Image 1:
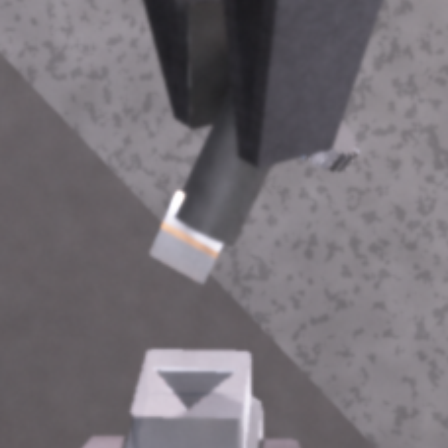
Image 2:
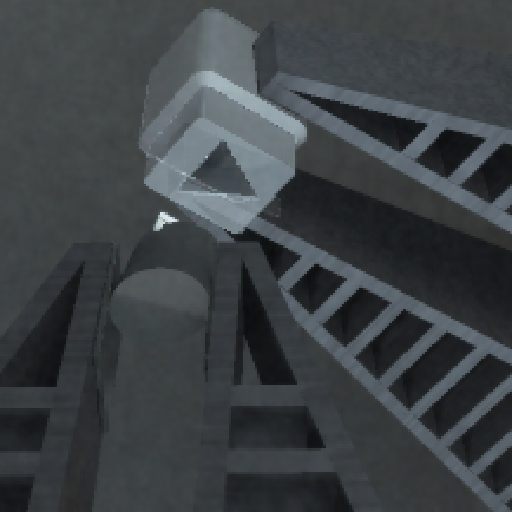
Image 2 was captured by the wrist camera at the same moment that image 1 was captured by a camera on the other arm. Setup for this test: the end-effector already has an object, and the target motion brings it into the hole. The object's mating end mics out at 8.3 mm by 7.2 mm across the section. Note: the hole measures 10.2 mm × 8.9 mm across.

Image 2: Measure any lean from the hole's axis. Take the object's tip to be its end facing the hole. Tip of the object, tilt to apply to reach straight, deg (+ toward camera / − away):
30.0°
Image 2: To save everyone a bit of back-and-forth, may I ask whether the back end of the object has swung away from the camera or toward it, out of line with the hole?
Toward
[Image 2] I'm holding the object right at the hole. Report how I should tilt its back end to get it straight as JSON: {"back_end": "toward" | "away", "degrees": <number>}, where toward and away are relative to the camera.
{"back_end": "away", "degrees": 30.0}
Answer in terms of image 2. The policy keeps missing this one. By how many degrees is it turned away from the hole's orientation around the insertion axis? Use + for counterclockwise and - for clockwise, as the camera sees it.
36.3°
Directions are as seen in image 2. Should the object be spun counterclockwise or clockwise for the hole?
Clockwise
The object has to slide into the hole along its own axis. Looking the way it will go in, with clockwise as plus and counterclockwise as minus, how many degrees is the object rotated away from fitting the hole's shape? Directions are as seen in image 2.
-36.3°
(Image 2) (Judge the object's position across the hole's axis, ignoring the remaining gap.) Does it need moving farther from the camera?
Yes.
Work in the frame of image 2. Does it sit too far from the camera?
No.
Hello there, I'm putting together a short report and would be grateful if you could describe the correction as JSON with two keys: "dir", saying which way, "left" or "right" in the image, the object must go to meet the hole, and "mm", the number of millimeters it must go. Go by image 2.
{"dir": "right", "mm": 3.8}
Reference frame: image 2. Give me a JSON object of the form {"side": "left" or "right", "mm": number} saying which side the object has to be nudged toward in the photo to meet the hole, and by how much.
{"side": "right", "mm": 3.8}
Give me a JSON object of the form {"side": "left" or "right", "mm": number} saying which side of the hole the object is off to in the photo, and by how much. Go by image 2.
{"side": "left", "mm": 3.8}
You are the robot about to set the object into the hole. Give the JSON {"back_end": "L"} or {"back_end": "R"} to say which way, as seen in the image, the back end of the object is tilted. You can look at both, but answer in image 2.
{"back_end": "L"}
